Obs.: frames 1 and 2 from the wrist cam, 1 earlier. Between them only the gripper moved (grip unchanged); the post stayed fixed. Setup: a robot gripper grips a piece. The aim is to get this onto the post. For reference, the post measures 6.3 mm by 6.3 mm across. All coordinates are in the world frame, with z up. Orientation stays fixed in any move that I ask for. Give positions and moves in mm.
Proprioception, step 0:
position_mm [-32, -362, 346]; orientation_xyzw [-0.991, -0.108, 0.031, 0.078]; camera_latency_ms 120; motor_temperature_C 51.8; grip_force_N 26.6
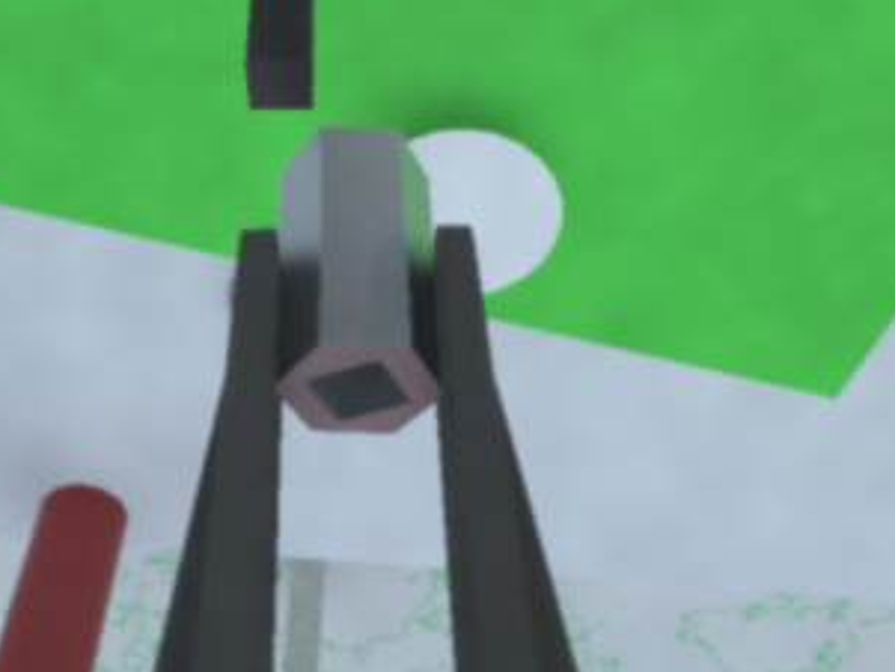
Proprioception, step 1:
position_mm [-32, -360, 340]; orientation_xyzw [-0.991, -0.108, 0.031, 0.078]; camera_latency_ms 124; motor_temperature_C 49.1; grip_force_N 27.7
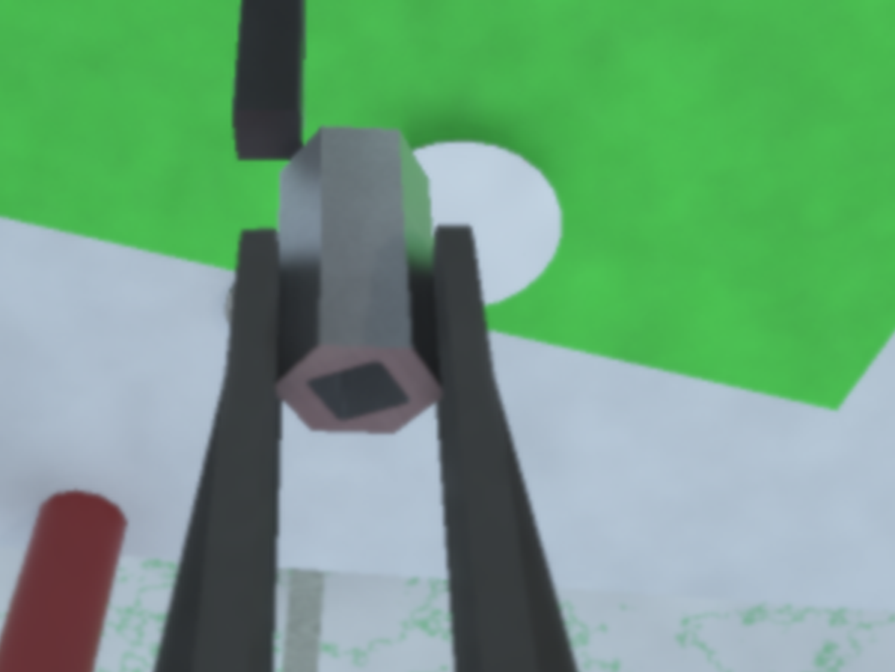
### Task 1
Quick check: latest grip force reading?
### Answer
27.7 N

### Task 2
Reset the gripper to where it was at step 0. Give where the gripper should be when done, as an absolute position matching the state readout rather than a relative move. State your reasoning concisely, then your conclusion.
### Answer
Now at [-32, -360, 340]
Move by [0, -2, 6]
x: -32 + 0 = -32
y: -360 - 2 = -362
z: 340 + 6 = 346
So: [-32, -362, 346]

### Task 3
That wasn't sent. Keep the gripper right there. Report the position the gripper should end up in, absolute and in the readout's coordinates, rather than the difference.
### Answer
[-32, -360, 340]
